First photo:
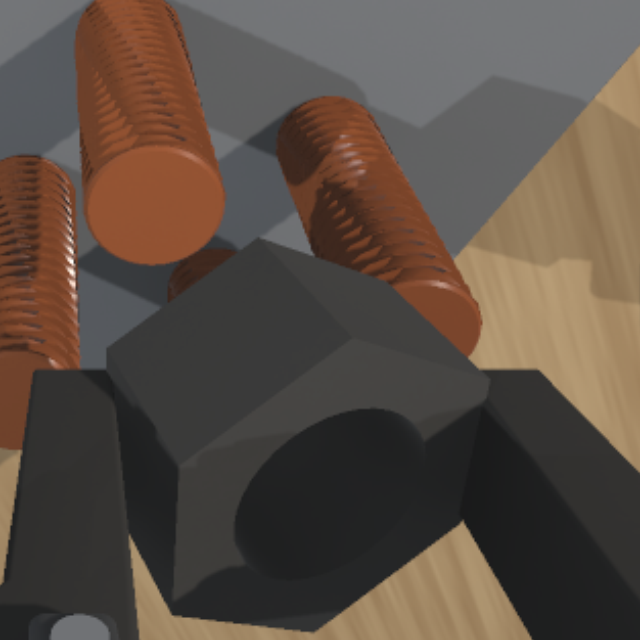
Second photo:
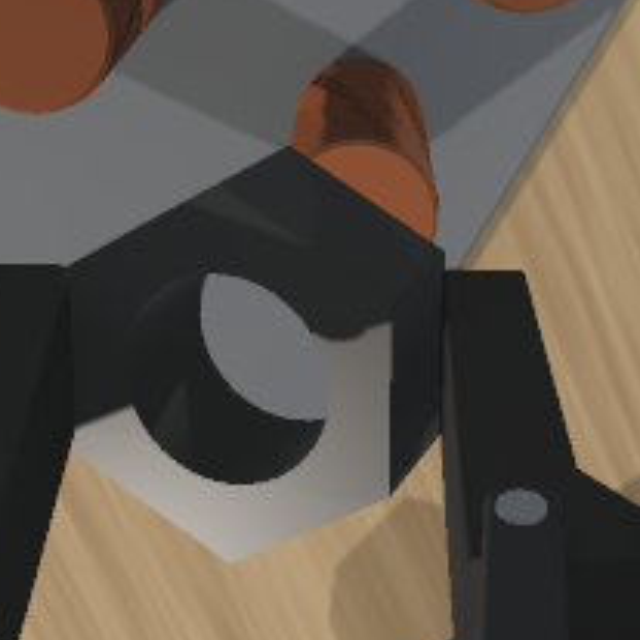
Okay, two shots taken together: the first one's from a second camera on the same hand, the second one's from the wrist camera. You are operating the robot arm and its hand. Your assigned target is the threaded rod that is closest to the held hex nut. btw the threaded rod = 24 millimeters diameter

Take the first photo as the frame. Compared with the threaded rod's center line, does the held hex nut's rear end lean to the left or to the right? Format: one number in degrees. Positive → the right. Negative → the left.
19.0

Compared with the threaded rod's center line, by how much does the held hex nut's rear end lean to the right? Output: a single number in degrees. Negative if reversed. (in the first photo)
19.0

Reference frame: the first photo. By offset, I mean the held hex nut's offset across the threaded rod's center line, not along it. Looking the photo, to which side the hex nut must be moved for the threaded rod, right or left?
Left
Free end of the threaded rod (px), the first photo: (154, 209)
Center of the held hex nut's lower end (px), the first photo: (245, 382)
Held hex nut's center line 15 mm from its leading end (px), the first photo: (306, 463)
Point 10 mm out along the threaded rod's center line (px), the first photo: (159, 243)
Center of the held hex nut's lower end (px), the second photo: (292, 324)
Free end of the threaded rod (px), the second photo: (359, 218)
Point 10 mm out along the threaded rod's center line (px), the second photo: (359, 236)
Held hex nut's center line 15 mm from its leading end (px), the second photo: (244, 365)
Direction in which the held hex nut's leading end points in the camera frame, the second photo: [0.31, -0.30, 0.90]
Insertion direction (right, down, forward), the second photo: [-0.02, -0.31, 0.95]
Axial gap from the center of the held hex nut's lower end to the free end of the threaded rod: 44.1 mm
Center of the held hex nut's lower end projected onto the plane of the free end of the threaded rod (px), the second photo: (304, 228)
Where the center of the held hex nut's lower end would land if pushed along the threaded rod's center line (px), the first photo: (203, 200)

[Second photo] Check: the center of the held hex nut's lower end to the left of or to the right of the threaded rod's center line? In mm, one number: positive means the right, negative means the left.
-7.8

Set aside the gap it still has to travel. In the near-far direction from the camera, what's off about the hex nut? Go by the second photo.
It's too far from the camera.

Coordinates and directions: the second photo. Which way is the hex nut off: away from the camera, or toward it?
away
